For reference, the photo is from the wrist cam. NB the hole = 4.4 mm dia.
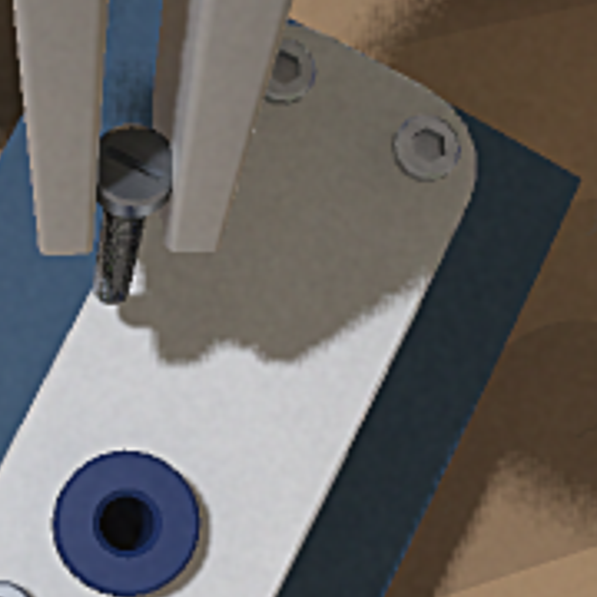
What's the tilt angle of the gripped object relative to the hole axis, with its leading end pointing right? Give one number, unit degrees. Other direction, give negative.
0.4
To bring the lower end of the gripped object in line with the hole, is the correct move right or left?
Right
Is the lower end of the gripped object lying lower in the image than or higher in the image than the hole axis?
Higher
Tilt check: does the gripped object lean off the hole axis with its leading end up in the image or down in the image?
Down
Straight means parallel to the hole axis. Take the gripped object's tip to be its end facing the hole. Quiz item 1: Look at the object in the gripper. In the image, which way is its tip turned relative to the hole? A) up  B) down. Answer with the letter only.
B
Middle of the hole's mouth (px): (127, 523)
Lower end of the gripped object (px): (111, 288)
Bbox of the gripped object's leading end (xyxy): [92, 271, 129, 306]
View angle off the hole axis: 4.8°
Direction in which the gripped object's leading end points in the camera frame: [-0.06, 0.12, 0.99]
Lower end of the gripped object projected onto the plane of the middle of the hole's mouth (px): (109, 292)
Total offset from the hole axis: 18.4 mm
